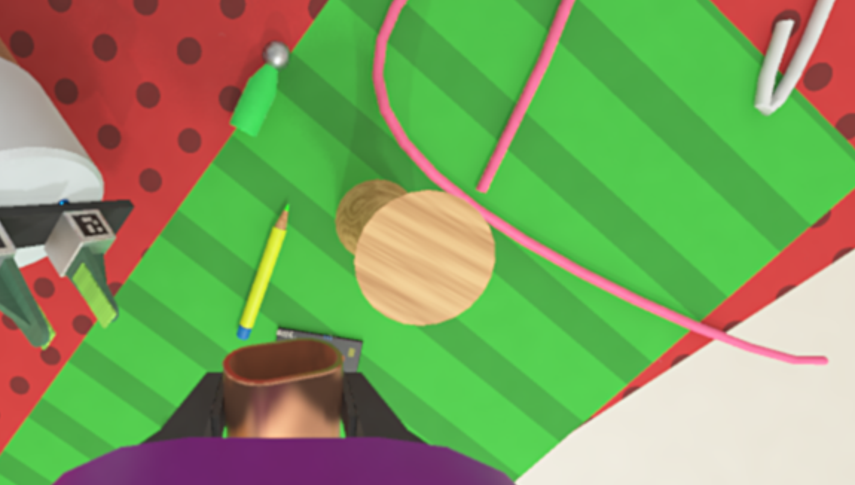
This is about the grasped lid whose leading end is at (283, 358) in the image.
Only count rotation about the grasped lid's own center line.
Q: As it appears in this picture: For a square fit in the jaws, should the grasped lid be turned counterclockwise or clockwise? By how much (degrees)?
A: Clockwise, 19°
